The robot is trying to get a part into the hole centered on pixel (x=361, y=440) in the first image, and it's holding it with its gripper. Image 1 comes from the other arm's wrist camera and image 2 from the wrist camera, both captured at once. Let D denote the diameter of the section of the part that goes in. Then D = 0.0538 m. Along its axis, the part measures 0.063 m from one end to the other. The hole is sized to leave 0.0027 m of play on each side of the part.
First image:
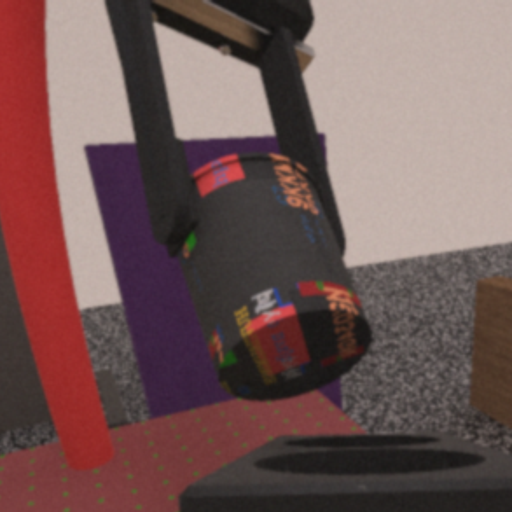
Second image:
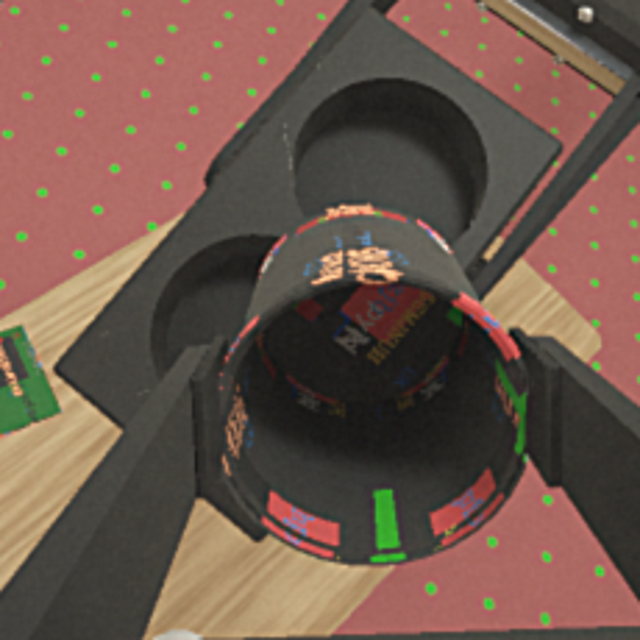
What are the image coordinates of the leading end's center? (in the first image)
(297, 360)

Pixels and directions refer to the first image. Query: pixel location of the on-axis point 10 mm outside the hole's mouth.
(361, 413)

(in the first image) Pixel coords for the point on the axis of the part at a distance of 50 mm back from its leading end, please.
(256, 247)

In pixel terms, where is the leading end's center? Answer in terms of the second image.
(360, 307)

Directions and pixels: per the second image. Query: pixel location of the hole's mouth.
(254, 334)

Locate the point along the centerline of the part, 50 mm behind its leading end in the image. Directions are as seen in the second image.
(370, 395)

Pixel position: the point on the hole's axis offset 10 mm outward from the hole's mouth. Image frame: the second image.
(251, 329)

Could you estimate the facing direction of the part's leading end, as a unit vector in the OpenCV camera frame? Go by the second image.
[-0.01, -0.28, 0.96]

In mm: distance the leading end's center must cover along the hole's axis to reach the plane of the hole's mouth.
29.1 mm

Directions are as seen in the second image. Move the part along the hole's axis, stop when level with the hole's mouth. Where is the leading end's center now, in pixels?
(356, 326)

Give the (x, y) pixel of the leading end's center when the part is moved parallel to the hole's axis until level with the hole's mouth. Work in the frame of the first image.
(300, 446)

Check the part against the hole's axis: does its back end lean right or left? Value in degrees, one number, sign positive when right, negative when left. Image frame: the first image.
-17.7

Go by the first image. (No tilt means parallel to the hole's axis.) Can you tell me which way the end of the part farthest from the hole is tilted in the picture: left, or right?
Left

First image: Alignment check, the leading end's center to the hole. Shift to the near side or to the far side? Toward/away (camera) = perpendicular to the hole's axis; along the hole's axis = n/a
far side

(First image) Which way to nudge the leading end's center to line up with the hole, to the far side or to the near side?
far side

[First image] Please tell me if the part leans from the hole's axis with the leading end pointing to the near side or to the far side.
near side

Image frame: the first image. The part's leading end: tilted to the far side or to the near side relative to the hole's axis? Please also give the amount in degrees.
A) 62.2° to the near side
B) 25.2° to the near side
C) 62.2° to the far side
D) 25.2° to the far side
B

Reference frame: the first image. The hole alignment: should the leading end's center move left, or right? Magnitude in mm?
right, 21.9 mm

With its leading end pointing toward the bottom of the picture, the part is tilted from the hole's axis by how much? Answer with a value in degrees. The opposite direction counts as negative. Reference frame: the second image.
-30.4

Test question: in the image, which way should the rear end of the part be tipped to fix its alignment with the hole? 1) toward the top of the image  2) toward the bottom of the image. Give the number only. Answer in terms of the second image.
1
